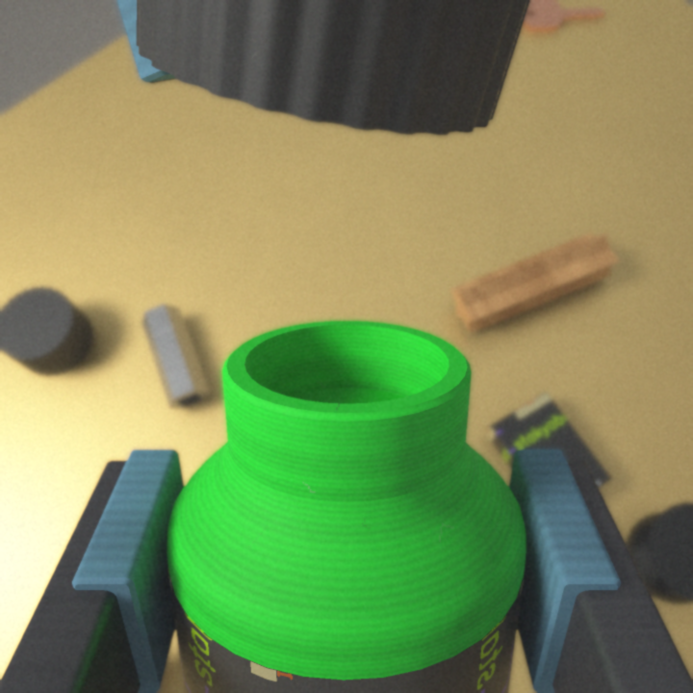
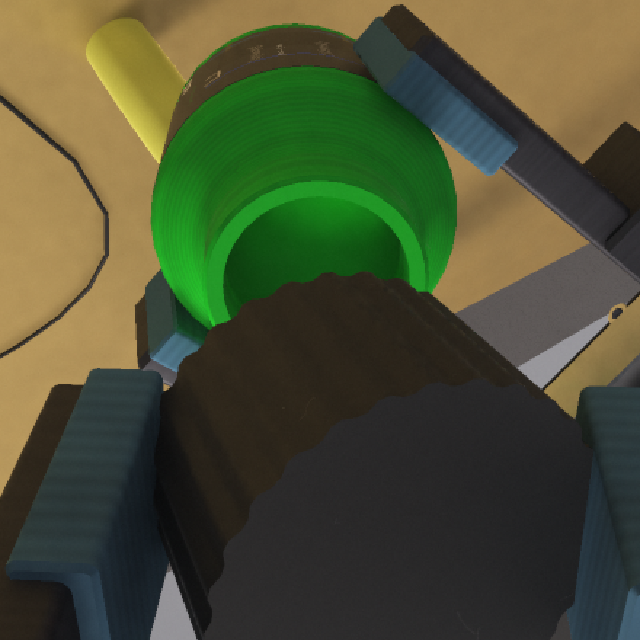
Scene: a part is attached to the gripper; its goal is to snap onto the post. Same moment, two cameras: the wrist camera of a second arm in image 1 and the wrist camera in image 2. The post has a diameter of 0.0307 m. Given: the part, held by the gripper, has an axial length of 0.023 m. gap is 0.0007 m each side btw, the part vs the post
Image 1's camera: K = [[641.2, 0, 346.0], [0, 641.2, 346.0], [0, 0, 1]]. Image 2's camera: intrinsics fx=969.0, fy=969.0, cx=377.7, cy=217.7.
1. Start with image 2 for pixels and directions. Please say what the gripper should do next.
Tilt the part's rear end 17° left, pivoting on its leading end. Shift the part 0.002 m right and 0.002 m towards the camera. Then slide it straight on.
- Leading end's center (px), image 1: (321, 74)
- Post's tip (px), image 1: (346, 358)
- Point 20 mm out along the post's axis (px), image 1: (347, 194)
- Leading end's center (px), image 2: (323, 436)
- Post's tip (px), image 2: (317, 284)
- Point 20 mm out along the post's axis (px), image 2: (329, 357)
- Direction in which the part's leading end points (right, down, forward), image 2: [-0.41, -0.33, 0.85]
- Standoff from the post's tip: 0.033 m
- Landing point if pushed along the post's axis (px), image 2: (305, 300)
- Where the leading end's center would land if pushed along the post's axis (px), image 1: (324, 359)
